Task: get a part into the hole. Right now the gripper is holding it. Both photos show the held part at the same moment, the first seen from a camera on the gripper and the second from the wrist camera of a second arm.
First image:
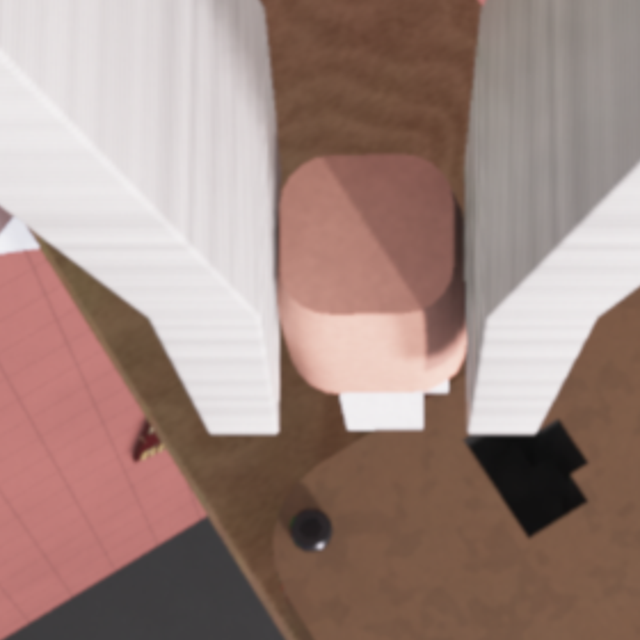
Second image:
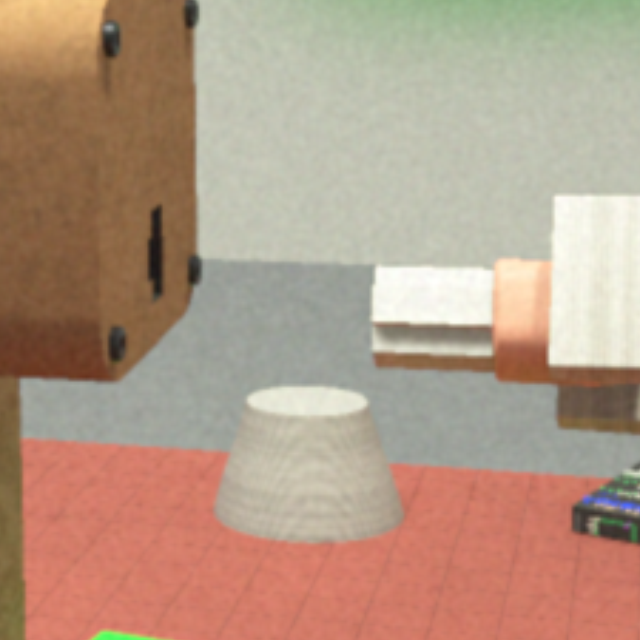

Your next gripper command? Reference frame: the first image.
Twist the part 32° counterclockwise, as seen from its back end. Move the part 13.7 mm right and 1.7 mm toward the camera. Then slide it straight in.
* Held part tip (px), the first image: (385, 366)
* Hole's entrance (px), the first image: (525, 470)
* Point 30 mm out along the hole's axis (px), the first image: (542, 381)
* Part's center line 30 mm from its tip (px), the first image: (368, 249)
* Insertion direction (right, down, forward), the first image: [0.02, 0.21, 0.98]
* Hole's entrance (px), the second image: (157, 253)
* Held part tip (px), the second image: (375, 317)
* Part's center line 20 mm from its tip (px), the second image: (535, 322)
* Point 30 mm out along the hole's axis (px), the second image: (394, 260)
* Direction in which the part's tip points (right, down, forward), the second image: [-0.95, -0.01, 0.30]
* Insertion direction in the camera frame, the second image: [-0.95, -0.01, 0.33]
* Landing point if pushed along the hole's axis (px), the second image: (174, 309)
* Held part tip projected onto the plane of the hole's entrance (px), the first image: (390, 446)
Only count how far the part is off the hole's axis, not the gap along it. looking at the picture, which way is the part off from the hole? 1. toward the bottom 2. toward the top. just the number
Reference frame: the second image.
1
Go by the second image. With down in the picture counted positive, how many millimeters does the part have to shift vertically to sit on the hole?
-7.3 mm
